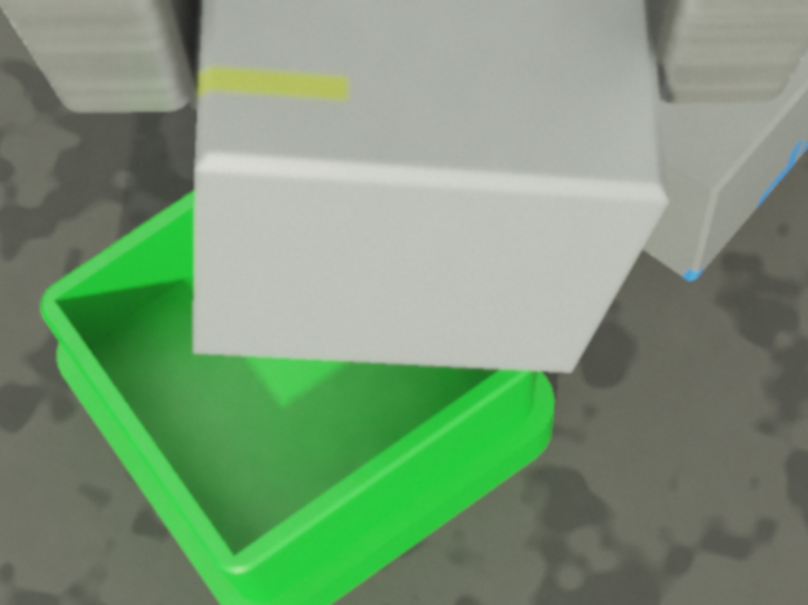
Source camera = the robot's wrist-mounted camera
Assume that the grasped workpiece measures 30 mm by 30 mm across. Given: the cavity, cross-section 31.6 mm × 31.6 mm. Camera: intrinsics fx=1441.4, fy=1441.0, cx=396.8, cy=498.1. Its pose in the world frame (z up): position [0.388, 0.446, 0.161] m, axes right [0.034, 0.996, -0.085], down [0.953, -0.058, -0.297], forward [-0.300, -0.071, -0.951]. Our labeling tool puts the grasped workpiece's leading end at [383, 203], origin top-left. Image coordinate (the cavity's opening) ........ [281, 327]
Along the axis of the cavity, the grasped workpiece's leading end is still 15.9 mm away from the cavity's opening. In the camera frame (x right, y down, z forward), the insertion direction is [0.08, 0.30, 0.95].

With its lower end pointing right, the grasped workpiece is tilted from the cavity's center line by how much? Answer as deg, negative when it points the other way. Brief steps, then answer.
Lower end at [383, 203]
20 mm back along its center line: [419, 49]
If it were straight, that would be at [356, 63]
The difference has a component of 64.5 px right
At about 14.26 px/mm, that's 64.5 / 14.26 = 4.5 mm
Its rear end leans asin(4.5 / 20) = 13° that way, so its lower end points left
Final answer: -13
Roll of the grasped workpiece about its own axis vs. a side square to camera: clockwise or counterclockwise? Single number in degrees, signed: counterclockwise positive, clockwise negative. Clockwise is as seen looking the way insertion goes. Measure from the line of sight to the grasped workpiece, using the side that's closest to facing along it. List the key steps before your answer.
Across its lower end, its midline runs from [210, 192] to [550, 214]
Square to the camera, that would run from [215, 162] to [549, 244]
So it's rolled about 12° counterclockwise
Final answer: 12
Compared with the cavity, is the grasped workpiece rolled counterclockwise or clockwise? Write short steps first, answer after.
Across its lower end, its midline runs from [210, 192] to [550, 214]
Matched to the cavity, that would run from [239, 282] to [517, 130]
So it's rolled about 35° clockwise
Final answer: Clockwise
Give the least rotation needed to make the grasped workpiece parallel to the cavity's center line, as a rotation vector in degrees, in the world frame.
[13, 3, 0]
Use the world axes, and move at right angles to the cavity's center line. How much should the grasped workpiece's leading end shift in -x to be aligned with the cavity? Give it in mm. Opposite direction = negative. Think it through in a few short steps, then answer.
Move right ≈ -11.7 mm, along [-0.23, 0.97, 0.00]
Move away from the camera ≈ -0.7 mm, along [-0.97, -0.23, 0.00]
x: -11.7 × -0.23 + -0.7 × -0.97 = 3.4 mm
Final answer: -3.4
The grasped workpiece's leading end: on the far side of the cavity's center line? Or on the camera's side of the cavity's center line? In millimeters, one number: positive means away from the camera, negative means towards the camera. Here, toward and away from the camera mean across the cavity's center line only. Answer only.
0.7
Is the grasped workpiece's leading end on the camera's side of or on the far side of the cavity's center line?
Far side
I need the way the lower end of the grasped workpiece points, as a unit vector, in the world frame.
[0.05, -0.22, -0.97]
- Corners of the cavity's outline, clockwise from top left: [53, 300], [324, 119], [518, 356], [233, 556]
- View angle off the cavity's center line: 26 deg
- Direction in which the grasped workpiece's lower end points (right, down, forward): [-0.13, 0.35, 0.93]
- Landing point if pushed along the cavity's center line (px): [399, 287]
